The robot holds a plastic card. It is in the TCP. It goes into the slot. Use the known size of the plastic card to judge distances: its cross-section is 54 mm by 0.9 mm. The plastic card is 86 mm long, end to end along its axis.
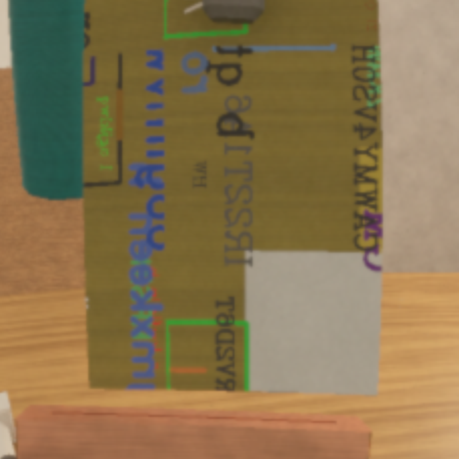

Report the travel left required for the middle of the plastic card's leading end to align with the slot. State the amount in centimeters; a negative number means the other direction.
0.66
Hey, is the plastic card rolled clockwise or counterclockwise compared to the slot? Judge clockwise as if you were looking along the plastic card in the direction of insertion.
Clockwise
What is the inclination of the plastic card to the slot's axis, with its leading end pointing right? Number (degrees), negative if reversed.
3
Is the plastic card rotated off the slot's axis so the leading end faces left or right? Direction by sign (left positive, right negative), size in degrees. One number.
-3
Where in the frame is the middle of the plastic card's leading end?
(230, 391)
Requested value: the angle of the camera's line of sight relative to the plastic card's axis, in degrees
79
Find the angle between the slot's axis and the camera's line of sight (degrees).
77
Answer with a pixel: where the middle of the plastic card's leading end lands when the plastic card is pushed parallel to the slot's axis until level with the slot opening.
(228, 421)
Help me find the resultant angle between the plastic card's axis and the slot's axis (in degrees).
3
